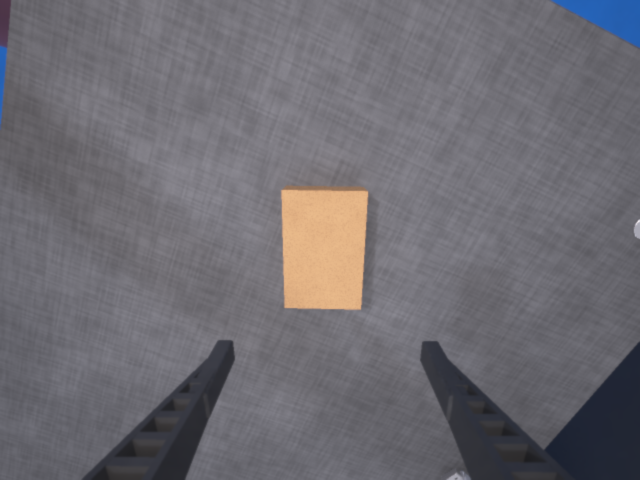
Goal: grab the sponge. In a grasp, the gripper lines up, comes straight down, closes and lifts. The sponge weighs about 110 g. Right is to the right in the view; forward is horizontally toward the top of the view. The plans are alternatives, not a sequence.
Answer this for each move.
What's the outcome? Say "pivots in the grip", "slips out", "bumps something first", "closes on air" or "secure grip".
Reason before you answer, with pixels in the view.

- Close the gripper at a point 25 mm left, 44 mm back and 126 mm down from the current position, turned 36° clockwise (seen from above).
Open fingertips: (260, 273) and (331, 317)
Their height above the table: 9 mm
Way in: clear.
The fingers overlap it by 17 mm from their tips.
They meet a corner or a slope.
That's too steep for friction to hold.
Answer: slips out

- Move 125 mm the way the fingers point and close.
Open fingertips: (281, 246) and (371, 246)
Their height above the table: 9 mm
Way in: clear.
The fingers overlap it by 16 mm from their tips.
Width at the pads: 59 mm
Once gripped, the pads press on it head-on.
Weight: about 110 g
Center of mass: (323, 247), 1 mm horizontally from the middle of where it's gripped
The pads can hold that.
Answer: secure grip

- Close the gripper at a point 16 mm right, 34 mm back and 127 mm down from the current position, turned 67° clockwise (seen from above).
Open fingertips: (329, 247) and (361, 320)
Their height above the table: 8 mm
Way in: a finger hits the sponge at (334, 252).
Answer: bumps something first
